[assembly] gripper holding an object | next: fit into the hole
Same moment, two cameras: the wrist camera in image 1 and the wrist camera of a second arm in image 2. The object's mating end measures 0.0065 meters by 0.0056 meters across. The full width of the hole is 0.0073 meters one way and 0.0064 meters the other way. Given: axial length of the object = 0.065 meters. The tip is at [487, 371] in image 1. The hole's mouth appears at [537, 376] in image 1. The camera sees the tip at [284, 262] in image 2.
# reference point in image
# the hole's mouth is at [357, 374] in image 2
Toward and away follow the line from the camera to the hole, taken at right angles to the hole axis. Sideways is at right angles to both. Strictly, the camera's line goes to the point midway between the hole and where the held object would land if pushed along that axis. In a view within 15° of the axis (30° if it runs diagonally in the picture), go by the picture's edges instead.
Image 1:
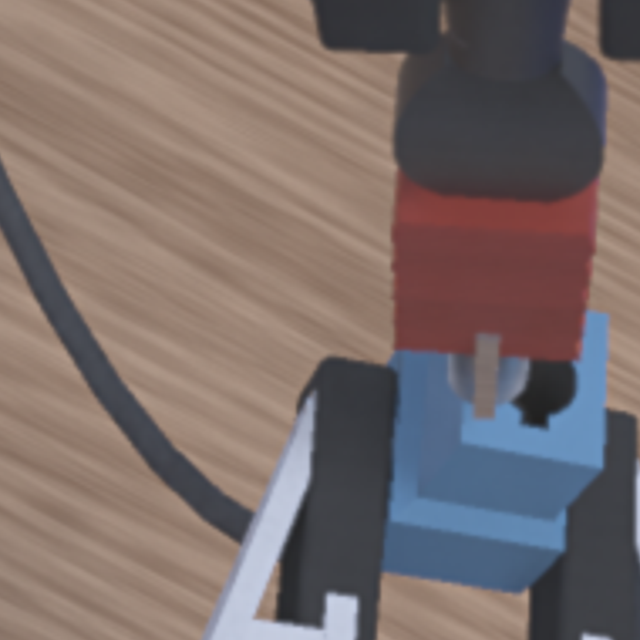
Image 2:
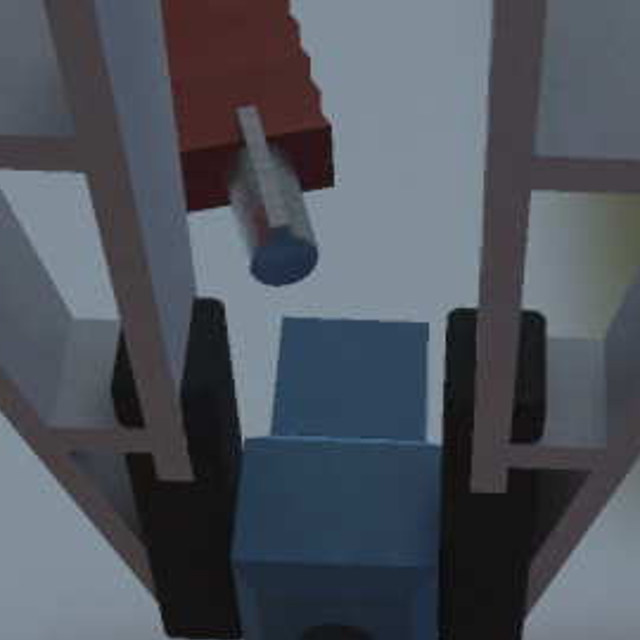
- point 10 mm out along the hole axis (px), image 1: [584, 318]
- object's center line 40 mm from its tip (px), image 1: [503, 67]
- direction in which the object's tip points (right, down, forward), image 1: [-0.09, 0.49, 0.87]
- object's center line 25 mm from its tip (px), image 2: [219, 35]
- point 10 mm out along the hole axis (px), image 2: [365, 275]
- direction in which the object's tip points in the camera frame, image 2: [0.26, 0.86, -0.45]
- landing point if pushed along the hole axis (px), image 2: [276, 335]
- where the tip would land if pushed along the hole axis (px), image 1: [455, 413]
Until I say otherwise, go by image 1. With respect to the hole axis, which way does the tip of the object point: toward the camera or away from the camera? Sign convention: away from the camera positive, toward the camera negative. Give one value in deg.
+10
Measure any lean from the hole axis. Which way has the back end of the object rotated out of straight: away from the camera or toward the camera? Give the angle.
Toward the camera, 10°
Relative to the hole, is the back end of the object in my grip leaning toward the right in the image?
No
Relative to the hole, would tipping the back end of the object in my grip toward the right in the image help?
Yes
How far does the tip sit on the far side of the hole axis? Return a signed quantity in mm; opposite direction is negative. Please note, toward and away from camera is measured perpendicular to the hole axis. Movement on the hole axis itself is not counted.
-7
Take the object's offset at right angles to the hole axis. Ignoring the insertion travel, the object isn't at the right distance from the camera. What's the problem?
It's too close to the camera.
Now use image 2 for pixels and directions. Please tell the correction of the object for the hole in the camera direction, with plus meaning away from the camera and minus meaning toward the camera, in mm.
+3 mm
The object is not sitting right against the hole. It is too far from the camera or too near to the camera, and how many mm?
Too near to the camera, by 3 mm.
